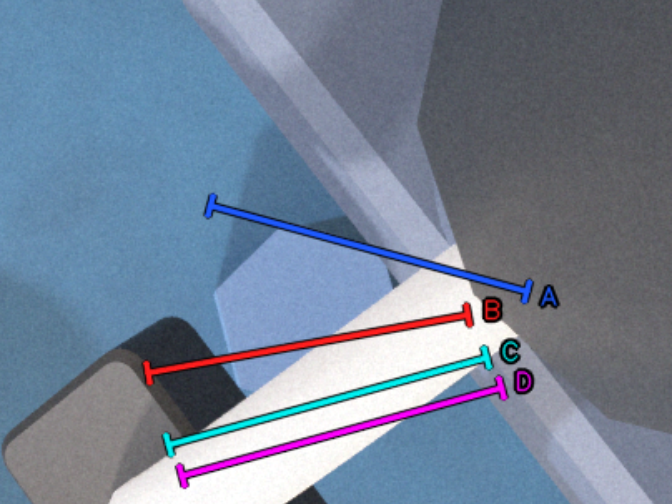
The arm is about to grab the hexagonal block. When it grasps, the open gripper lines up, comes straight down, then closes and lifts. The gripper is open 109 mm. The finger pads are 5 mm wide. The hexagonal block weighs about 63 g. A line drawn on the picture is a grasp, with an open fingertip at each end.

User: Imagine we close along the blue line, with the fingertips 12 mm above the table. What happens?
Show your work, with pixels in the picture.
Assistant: Open fingertips: [210, 205] and [526, 291]
Way in: clear.
The fingers overlap it by 15 mm from their tips.
They only catch its edge, so the first finger pushes it aside.
Answer: A finger catches its edge, and pushes it aside.
